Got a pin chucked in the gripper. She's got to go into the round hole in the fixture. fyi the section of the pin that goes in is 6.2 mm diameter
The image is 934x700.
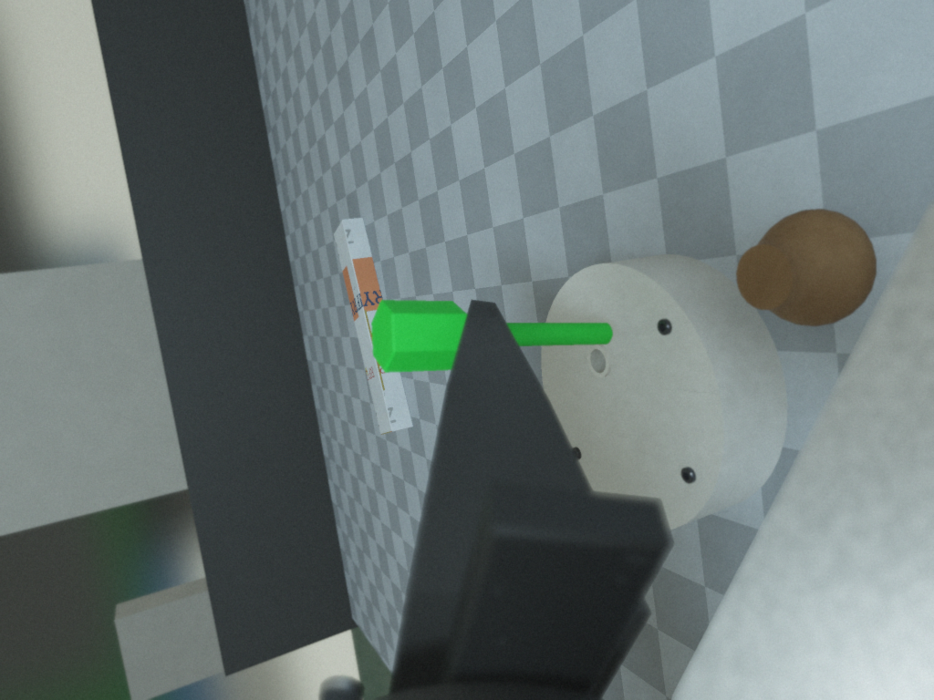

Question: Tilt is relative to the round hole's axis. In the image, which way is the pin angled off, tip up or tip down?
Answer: Tip down

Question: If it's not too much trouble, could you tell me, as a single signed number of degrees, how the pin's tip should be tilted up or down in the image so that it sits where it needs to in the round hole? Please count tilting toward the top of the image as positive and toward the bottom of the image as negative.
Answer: +9°

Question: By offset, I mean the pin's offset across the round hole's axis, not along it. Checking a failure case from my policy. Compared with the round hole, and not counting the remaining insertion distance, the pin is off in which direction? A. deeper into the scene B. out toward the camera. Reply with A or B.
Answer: B

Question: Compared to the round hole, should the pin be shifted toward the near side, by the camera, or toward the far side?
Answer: Toward the far side, 13.5 mm.

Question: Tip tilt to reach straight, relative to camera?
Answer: 2° toward the camera.

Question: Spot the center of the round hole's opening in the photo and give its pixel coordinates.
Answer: (597, 361)

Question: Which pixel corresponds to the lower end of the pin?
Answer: (607, 333)

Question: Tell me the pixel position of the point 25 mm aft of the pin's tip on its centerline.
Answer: (532, 334)

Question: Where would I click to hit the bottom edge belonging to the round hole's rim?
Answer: (600, 373)

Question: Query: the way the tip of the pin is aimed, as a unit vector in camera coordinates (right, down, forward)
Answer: [0.89, -0.02, 0.45]

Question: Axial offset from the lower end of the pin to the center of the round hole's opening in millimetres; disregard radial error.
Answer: 4.6 mm

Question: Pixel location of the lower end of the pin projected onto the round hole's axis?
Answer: (585, 363)

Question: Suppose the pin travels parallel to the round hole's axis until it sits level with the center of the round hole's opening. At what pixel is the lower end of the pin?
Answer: (620, 330)

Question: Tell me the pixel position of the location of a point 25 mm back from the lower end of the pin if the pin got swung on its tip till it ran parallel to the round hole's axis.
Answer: (532, 349)
